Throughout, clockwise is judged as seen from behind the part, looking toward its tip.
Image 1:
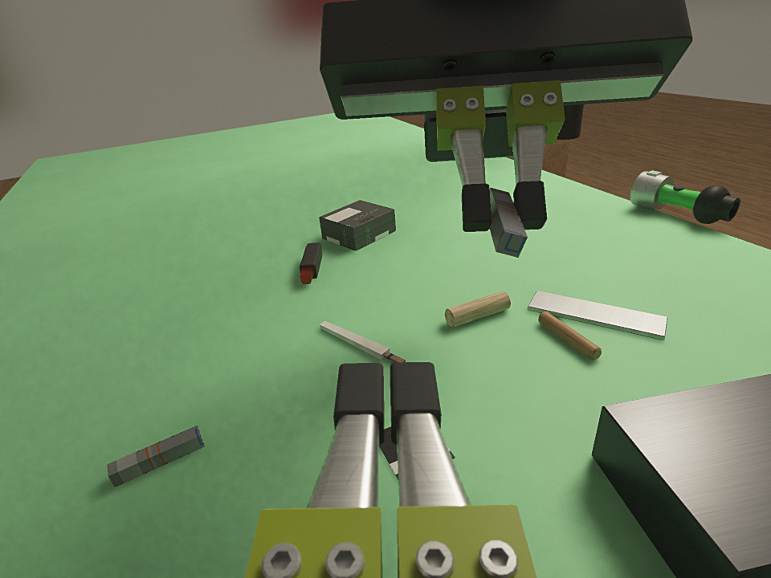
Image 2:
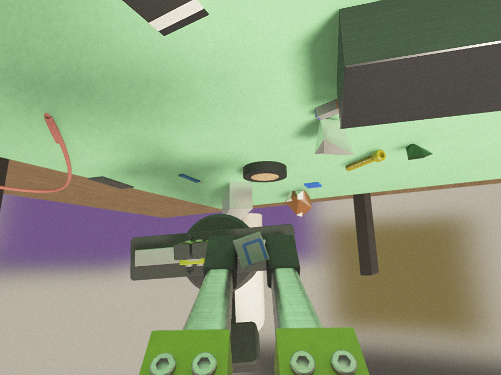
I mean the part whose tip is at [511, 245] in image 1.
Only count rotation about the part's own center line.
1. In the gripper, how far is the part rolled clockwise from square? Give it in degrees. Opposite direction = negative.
-18

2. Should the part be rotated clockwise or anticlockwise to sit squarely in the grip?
Clockwise
